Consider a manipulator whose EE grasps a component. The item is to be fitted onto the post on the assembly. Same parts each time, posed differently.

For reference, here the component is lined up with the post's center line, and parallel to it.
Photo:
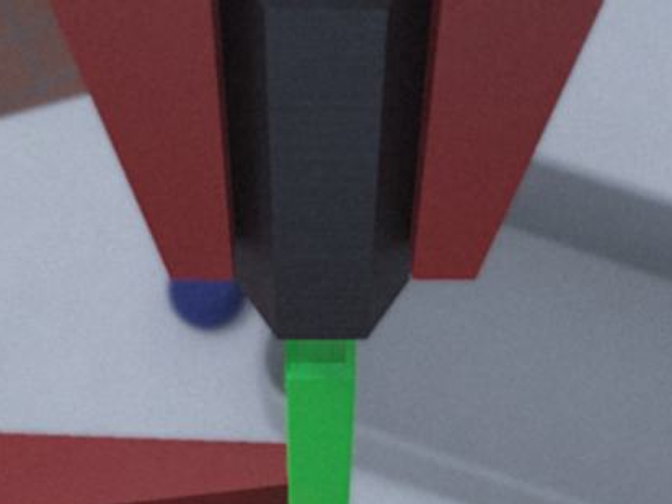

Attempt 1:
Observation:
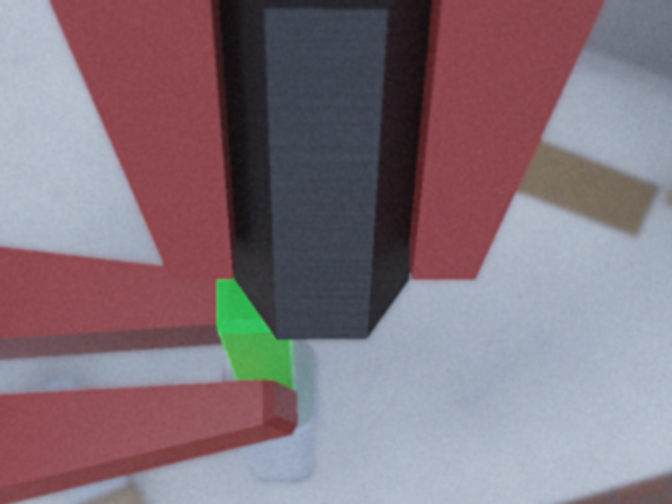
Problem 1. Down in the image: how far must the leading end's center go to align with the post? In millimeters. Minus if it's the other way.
+0.3

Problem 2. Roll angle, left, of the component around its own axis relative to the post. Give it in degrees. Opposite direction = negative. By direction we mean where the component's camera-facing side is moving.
+2

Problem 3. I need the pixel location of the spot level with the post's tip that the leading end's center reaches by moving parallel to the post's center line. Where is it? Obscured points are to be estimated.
[321, 290]

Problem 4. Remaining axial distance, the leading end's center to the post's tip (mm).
Unclear from nearly end-on: probably 0 to 12 mm. A look from the side would help.

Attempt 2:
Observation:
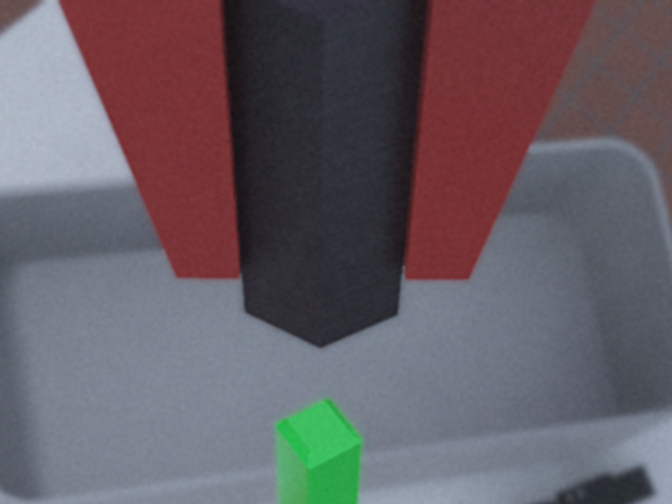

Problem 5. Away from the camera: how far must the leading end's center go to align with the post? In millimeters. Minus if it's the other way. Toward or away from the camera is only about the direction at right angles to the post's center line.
-1.5

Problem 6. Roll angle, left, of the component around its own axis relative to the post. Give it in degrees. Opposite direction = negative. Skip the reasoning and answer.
+3

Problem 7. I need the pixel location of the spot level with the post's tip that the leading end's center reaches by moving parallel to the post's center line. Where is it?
[320, 413]

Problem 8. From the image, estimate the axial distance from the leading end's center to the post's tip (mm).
18.9

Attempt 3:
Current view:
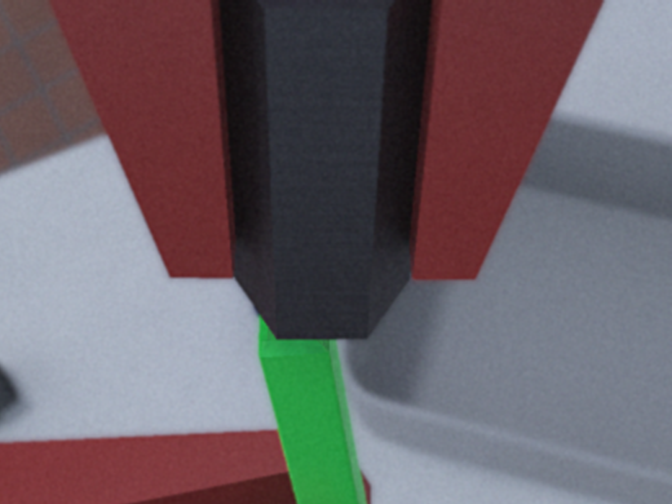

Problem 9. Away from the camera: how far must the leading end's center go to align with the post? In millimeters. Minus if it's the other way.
+0.8

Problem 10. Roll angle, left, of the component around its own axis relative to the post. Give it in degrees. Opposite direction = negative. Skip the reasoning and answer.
0

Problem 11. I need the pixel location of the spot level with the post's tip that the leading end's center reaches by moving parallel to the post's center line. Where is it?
[328, 318]

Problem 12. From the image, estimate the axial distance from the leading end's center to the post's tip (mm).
4.7

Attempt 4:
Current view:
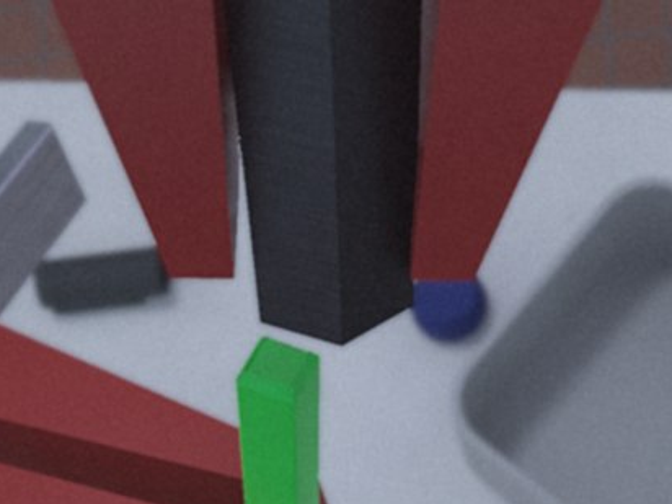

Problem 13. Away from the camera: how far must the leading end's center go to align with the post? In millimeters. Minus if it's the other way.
+2.8

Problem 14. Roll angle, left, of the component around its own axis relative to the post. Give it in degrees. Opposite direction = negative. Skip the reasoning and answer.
0

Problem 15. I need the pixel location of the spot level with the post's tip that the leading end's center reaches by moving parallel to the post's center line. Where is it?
[329, 385]

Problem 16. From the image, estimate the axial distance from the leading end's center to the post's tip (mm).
13.9

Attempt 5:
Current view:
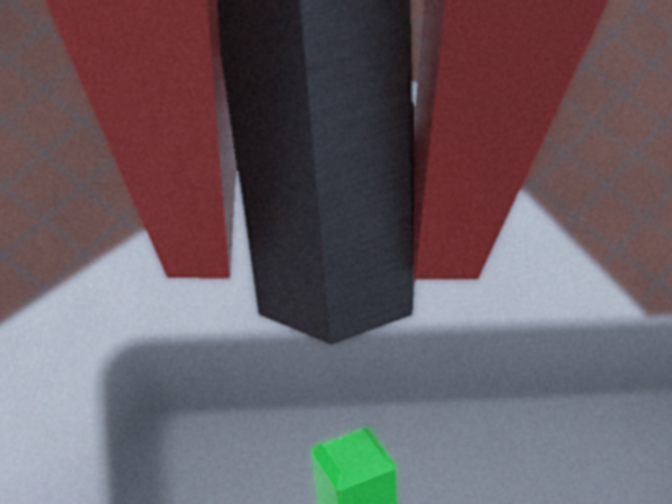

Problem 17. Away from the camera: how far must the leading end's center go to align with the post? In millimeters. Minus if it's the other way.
0.0

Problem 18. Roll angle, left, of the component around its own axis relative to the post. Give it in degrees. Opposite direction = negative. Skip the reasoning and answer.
0

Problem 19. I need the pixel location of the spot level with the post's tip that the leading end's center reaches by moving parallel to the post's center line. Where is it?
[351, 451]

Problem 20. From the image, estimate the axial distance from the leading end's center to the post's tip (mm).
19.6
